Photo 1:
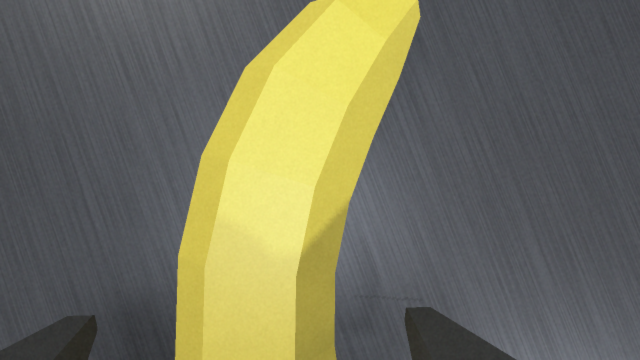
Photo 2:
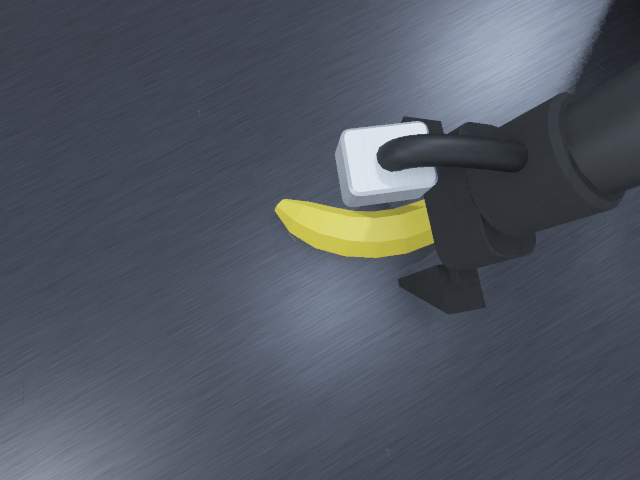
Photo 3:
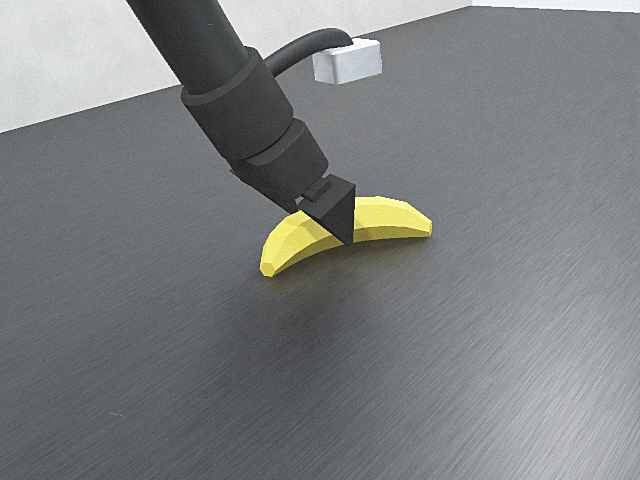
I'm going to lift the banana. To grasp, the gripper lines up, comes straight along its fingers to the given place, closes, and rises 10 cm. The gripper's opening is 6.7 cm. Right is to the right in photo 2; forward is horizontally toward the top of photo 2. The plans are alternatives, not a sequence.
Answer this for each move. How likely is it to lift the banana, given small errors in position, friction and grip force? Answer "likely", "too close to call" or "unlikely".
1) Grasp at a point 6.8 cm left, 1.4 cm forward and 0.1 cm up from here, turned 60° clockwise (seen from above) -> unlikely
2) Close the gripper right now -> likely
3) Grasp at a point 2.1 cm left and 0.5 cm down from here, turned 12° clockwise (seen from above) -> likely
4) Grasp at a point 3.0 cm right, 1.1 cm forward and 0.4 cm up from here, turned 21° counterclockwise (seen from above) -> too close to call
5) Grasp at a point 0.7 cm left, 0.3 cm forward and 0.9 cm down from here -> likely
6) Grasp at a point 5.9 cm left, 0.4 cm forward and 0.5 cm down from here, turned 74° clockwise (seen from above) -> unlikely
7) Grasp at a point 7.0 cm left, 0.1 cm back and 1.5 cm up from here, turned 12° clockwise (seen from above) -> unlikely
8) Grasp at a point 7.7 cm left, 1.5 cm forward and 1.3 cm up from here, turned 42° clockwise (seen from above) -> unlikely
